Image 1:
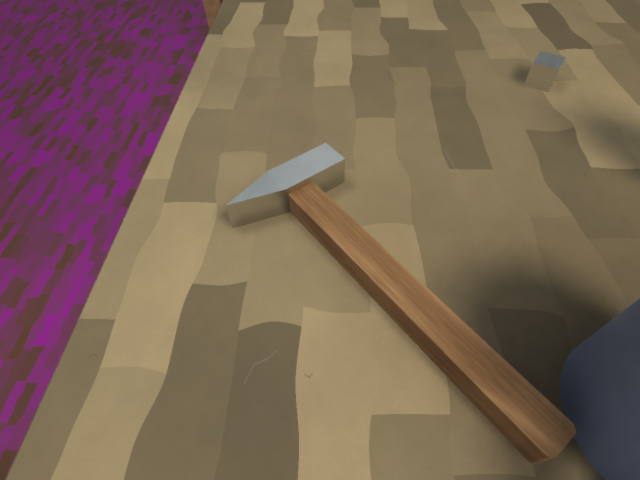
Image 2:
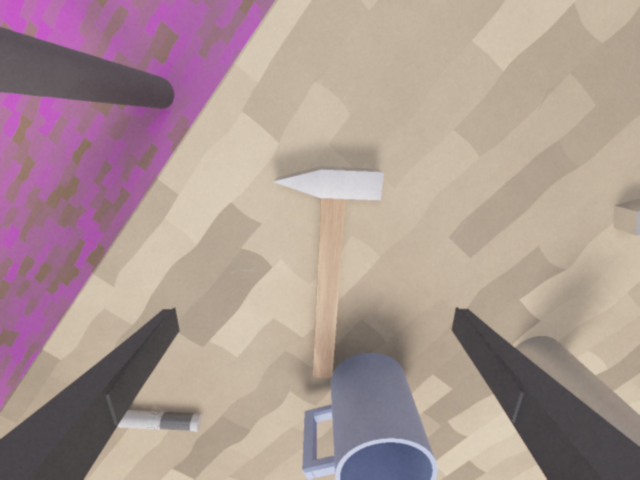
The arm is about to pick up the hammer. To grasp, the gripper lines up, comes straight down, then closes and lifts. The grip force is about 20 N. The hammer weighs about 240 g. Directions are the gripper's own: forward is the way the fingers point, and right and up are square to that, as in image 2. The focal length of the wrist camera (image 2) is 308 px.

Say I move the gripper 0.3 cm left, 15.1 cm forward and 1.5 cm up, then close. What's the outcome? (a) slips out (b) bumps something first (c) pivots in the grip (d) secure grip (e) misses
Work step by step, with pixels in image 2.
Open fingertips: (252, 189) and (373, 189)
Their height above the table: 0.5 cm
Way in: a finger hits the hammer at (377, 199).
Answer: b

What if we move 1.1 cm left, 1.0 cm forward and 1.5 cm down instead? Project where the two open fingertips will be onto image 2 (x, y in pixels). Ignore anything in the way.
(165, 337) and (408, 336)

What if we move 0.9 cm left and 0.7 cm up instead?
(147, 301) and (429, 301)

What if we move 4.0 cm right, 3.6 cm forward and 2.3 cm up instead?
(297, 223) and (518, 224)

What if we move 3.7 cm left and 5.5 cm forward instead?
(149, 255) and (335, 255)
